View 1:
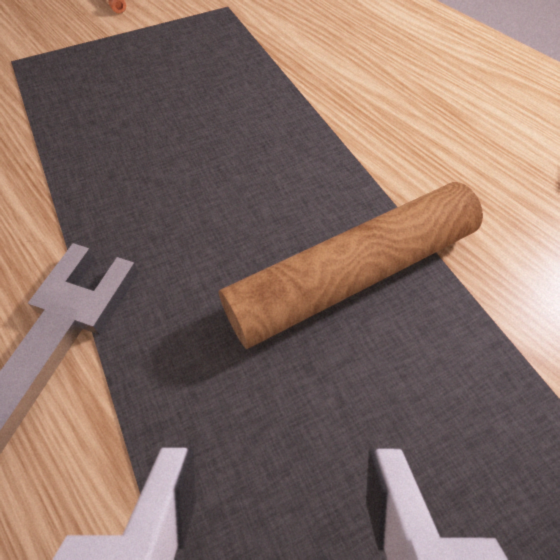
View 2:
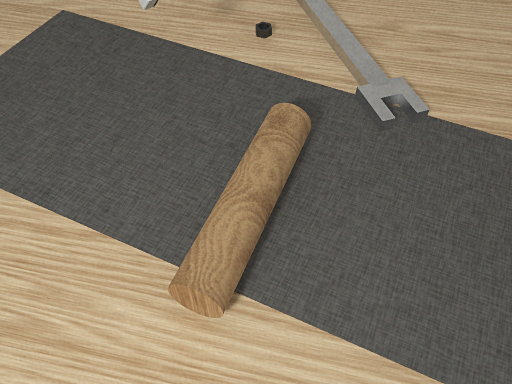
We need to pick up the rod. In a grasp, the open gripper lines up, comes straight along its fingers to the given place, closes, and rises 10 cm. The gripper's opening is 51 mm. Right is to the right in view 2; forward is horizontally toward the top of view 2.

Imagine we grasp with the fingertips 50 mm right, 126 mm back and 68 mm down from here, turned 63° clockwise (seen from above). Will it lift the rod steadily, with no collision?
Yes.
